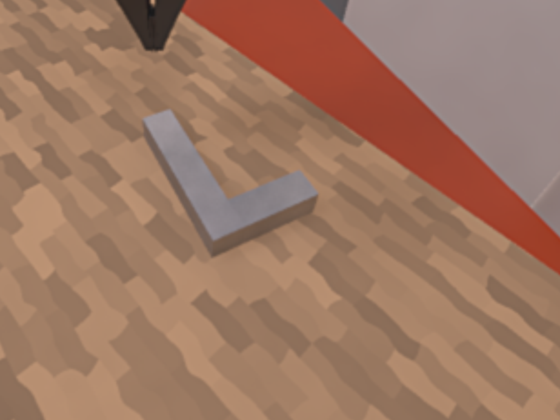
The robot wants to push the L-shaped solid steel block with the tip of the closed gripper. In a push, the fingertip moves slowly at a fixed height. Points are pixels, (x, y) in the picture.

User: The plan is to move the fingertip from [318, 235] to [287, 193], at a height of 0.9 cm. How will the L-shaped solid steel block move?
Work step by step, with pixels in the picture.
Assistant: In the picture, it goes mostly up.
The center of mass is at [215, 186].
The push's line passes right of the center of mass.
Pushing up, right of the center of mass, turns it counterclockwise.
Answer: It slides, and turns counterclockwise by about 15° (seen from above).
